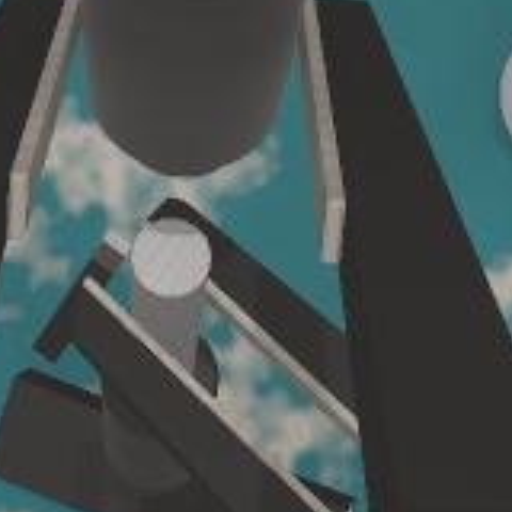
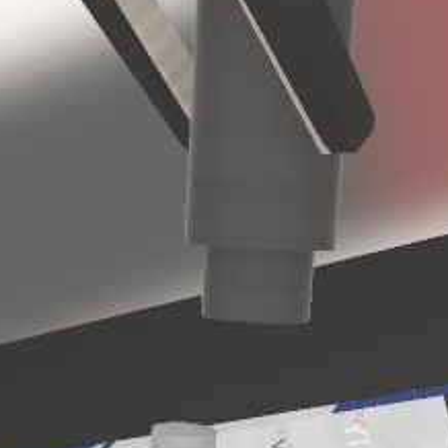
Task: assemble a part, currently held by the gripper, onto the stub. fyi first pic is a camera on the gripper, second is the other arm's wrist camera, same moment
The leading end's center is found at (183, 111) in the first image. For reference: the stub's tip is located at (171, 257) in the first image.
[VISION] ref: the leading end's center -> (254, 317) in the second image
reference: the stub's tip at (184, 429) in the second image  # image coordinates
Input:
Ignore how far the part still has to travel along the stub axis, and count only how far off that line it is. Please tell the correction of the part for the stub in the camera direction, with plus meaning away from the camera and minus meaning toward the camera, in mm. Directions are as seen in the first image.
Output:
-11 mm
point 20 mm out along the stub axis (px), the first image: (177, 193)
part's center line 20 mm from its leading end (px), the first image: (189, 29)
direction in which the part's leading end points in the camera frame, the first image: [-0.02, 0.51, 0.86]
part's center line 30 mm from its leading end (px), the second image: (271, 71)
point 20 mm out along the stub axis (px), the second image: (193, 269)
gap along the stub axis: 1.4 cm
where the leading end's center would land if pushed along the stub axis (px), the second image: (246, 422)
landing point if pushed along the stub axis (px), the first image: (179, 160)
